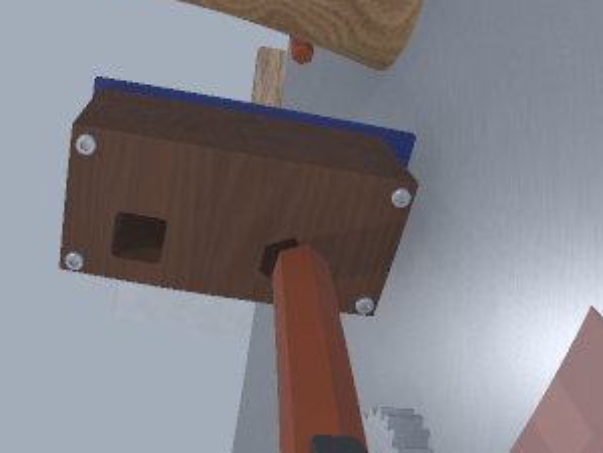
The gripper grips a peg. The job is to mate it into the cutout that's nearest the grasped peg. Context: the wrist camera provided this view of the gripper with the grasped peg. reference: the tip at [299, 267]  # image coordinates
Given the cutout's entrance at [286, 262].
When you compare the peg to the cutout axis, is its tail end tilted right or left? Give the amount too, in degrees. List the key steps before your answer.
Tip at [299, 267]
50 mm back along its center line: [312, 359]
If it were straight, that would be at [322, 362]
The difference has a component of 9.6 px left
At about 3.77 px/mm, that's 9.6 / 3.77 = 2.5 mm
Its tail end leans asin(2.5 / 50) = 3° that way, so its tip points right
So: 3° left
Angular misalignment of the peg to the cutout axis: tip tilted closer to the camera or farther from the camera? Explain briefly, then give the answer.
Tip at [299, 267]
50 mm back along its center line: [312, 359]
If it were straight, that would be at [322, 362]
The difference has a component of 4.6 px closer to the camera
At about 2.77 px/mm, that's 4.6 / 2.77 = 1.7 mm
Its tail end leans asin(1.7 / 50) = 2° that way, so its tip points farther from the camera
So: farther
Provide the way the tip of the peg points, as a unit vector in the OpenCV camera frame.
[0.08, -0.29, 0.95]
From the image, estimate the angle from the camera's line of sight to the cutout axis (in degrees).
31
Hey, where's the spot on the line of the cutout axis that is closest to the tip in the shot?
[287, 268]
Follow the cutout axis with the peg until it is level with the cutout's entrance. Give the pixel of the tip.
[298, 261]
